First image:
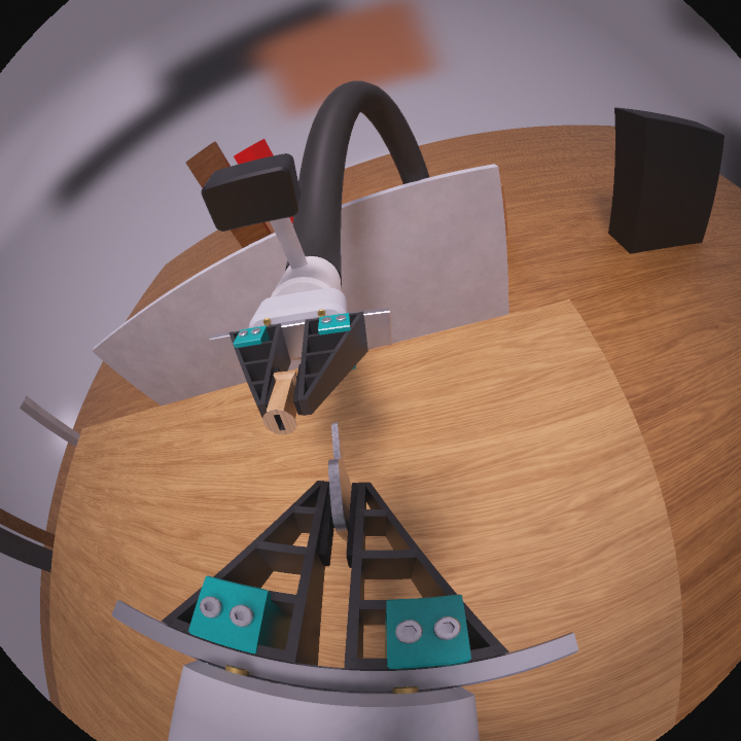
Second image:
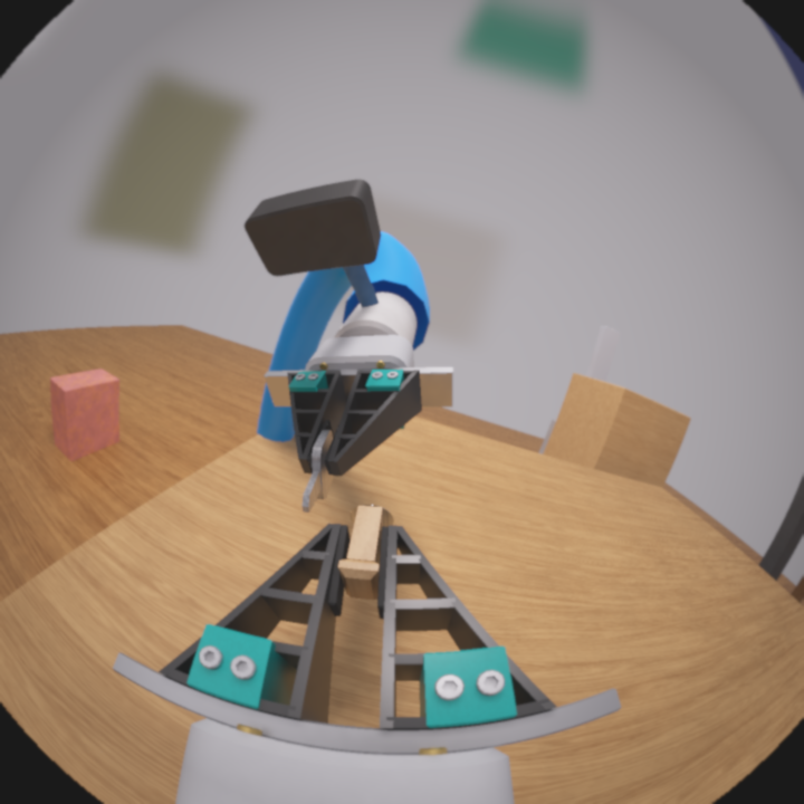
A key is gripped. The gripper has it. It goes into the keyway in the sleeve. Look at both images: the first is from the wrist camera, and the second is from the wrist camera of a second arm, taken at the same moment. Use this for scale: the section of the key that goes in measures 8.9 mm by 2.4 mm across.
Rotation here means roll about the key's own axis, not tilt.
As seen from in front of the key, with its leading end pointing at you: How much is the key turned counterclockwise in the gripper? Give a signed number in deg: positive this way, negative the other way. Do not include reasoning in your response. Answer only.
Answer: -5

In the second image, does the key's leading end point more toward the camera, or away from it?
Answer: Toward

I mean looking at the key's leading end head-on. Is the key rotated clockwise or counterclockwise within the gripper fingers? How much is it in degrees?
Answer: 5 deg clockwise

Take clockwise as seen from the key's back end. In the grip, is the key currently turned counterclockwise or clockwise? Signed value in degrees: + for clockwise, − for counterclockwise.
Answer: -5
